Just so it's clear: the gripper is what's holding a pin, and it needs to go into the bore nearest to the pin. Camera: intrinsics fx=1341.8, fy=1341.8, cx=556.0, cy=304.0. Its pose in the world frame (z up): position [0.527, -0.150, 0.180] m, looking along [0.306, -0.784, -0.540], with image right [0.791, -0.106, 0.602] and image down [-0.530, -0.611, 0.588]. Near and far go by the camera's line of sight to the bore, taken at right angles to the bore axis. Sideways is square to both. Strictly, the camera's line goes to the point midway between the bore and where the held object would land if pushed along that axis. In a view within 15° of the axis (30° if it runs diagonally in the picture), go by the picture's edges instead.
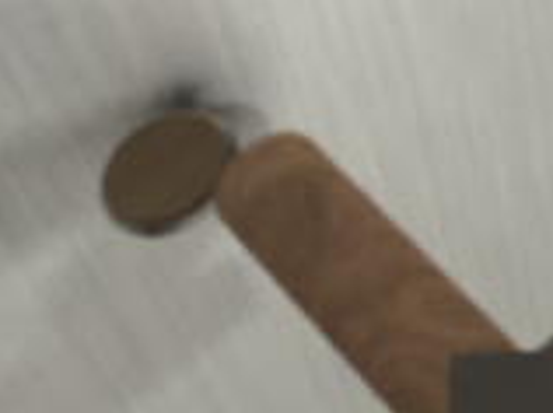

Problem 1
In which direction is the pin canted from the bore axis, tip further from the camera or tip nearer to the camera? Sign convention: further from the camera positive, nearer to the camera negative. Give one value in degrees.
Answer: -4.9

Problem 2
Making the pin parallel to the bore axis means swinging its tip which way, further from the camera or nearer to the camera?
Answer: further

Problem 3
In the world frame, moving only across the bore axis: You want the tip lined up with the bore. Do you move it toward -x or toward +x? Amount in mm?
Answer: -x, 7.3 mm

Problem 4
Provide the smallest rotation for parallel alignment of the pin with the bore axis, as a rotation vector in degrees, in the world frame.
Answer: [-5, -2, 0]

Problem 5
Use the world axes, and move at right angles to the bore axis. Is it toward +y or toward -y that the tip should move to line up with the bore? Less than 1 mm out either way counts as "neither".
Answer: neither

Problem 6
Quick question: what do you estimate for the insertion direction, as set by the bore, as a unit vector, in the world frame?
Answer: [0.00, 0.00, -1.00]

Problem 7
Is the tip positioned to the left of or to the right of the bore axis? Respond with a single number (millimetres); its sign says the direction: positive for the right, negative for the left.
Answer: 7.0

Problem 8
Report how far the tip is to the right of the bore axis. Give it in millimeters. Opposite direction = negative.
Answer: 7.0
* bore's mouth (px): (172, 175)
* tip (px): (268, 182)
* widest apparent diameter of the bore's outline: 138 px
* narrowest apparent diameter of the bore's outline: 103 px
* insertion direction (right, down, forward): [-0.60, -0.59, 0.54]
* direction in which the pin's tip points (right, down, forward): [-0.64, -0.61, 0.46]
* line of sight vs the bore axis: 42.6°
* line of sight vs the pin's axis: 50.2°
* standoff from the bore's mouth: 7.5 mm
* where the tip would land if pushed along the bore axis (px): (234, 144)
